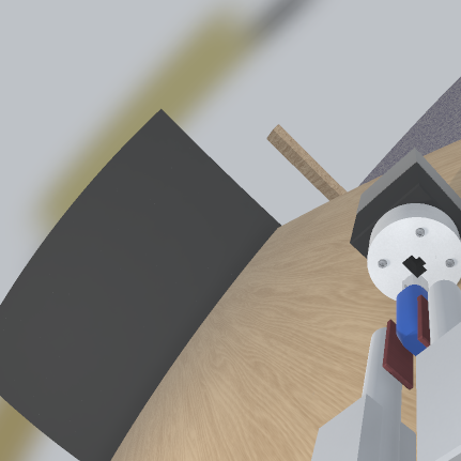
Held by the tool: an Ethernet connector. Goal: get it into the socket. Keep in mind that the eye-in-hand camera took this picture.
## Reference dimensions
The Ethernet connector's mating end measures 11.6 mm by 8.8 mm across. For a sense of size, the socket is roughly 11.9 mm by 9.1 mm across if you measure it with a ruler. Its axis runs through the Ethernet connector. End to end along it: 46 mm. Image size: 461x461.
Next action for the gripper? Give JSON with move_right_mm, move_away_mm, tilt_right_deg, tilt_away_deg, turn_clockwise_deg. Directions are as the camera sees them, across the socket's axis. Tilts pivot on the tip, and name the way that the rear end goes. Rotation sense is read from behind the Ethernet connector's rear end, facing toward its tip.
{"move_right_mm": 0.1, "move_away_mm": 0.0, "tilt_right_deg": 0, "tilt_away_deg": 0, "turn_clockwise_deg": 0}
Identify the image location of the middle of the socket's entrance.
(414, 266)
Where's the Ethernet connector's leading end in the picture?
(415, 285)
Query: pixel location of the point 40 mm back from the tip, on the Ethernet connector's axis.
(419, 335)
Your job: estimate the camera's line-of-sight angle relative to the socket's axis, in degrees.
28°
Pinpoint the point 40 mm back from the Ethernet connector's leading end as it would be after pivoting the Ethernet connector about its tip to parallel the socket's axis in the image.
(419, 336)
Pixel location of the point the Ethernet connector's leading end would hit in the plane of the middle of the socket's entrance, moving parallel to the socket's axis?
(414, 266)
